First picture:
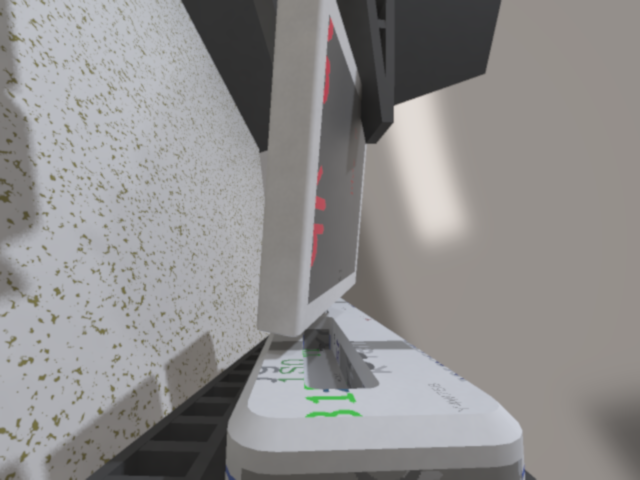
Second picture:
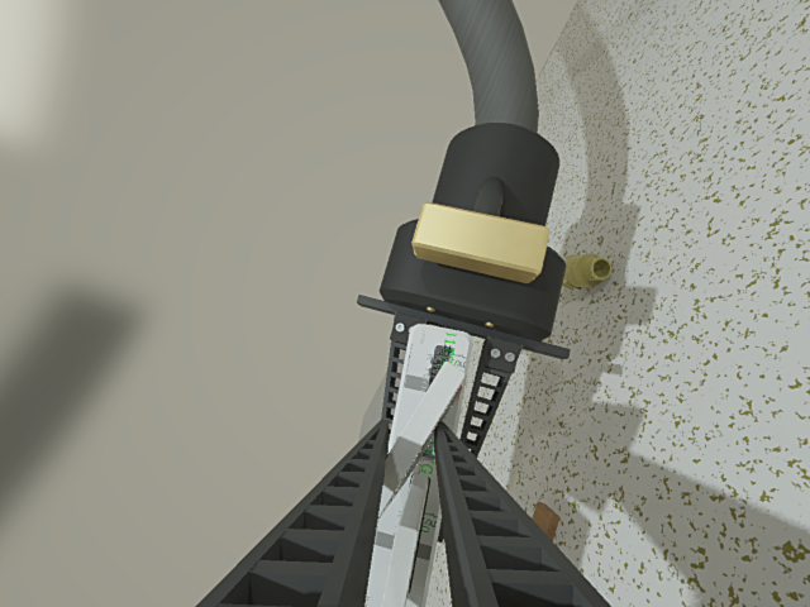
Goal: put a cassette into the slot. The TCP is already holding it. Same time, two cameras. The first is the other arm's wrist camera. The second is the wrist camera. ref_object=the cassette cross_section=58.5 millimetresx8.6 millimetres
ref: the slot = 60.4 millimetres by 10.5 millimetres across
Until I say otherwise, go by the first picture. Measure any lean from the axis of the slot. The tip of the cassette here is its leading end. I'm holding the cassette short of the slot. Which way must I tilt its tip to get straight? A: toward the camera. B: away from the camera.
A
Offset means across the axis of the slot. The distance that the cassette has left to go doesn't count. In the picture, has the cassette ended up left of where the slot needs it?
Yes
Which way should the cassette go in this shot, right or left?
It should go right.
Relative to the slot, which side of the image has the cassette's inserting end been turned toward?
Left
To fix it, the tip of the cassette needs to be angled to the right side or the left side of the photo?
It needs to be angled to the right side.
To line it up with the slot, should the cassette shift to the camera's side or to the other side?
the camera's side
